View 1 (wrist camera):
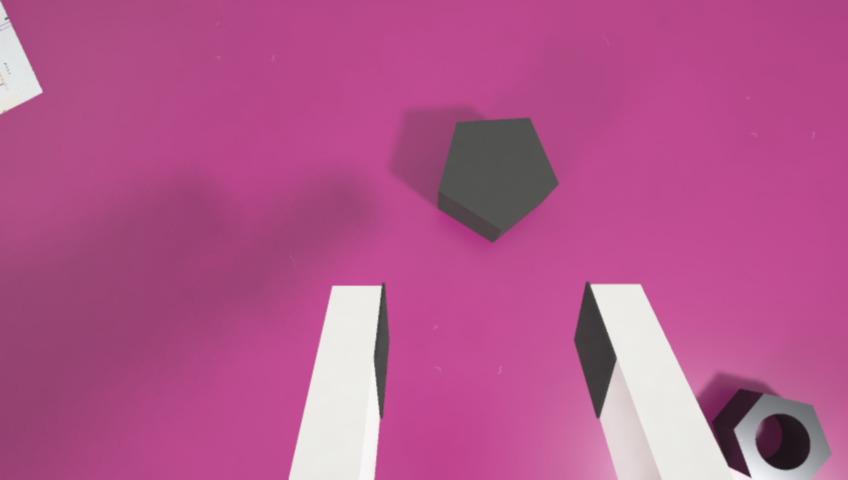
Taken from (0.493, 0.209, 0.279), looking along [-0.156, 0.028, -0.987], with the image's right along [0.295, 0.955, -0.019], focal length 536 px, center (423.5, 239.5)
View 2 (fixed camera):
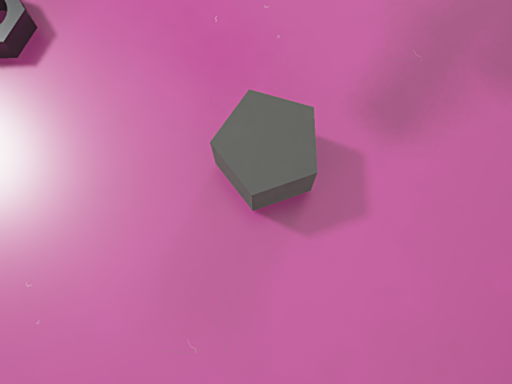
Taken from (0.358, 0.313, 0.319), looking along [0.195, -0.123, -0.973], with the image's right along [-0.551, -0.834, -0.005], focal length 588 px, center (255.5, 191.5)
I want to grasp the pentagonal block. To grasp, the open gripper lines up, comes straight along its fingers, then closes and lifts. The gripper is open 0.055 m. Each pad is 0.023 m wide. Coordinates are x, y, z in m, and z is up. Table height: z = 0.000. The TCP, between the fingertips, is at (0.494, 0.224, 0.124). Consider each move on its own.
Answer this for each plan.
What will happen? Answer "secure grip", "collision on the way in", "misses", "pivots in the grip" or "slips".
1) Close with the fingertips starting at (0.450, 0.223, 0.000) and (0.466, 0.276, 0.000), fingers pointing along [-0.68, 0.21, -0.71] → collision on the way in
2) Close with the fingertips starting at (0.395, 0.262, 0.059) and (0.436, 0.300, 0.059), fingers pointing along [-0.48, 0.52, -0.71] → misses
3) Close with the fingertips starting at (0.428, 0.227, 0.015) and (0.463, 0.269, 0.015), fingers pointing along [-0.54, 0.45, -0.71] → secure grip
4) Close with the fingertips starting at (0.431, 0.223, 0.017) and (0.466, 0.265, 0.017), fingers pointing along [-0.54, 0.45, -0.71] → secure grip
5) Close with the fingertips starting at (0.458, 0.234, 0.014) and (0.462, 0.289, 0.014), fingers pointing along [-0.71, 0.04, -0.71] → slips
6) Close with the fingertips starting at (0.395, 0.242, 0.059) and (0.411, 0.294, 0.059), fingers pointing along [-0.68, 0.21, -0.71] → misses
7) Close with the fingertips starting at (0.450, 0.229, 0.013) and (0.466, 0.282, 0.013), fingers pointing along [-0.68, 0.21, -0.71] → slips
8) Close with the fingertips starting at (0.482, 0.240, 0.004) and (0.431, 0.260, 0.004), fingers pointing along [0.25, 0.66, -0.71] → collision on the way in
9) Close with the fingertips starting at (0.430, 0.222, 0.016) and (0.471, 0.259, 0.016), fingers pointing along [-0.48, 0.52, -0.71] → secure grip
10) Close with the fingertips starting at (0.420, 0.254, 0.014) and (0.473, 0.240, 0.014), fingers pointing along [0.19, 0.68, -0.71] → collision on the way in
